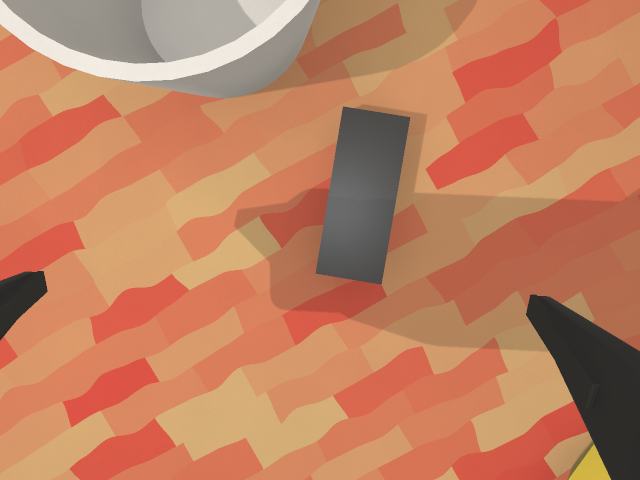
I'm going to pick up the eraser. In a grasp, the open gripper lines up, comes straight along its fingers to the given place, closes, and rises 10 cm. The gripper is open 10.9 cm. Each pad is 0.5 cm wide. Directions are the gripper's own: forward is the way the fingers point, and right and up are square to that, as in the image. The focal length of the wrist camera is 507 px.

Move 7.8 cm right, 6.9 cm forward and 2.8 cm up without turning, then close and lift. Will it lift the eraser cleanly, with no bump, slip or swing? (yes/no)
no

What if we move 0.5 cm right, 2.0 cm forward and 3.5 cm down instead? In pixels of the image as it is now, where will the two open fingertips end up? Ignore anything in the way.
[121, 356] and [497, 375]

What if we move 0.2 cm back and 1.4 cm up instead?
[30, 224] and [543, 248]

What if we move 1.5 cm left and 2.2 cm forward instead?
[35, 239] and [442, 258]

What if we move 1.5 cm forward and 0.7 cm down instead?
[81, 277] and [503, 297]
